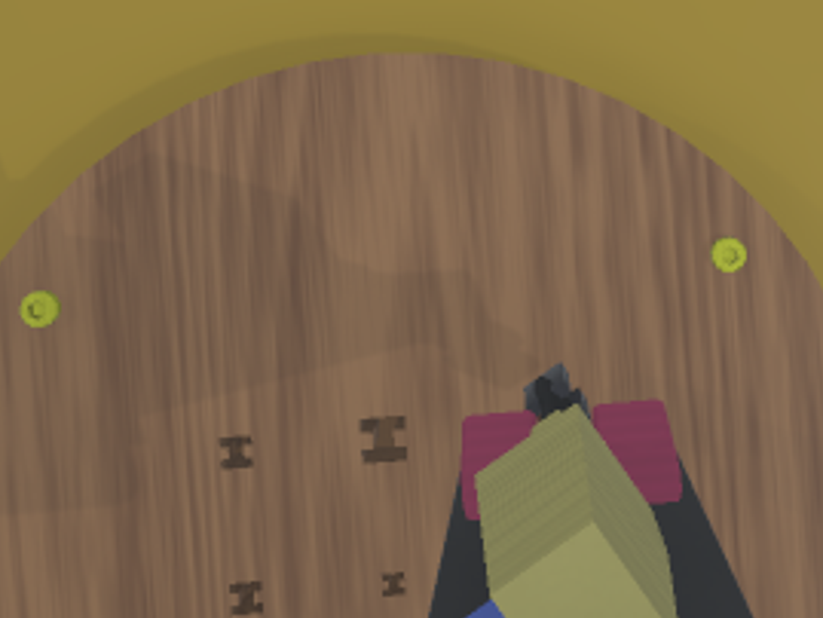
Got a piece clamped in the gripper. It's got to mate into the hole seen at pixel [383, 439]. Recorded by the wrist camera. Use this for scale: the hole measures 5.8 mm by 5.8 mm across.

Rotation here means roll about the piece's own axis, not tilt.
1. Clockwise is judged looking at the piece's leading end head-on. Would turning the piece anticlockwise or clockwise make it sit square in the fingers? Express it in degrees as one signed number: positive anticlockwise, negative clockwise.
31
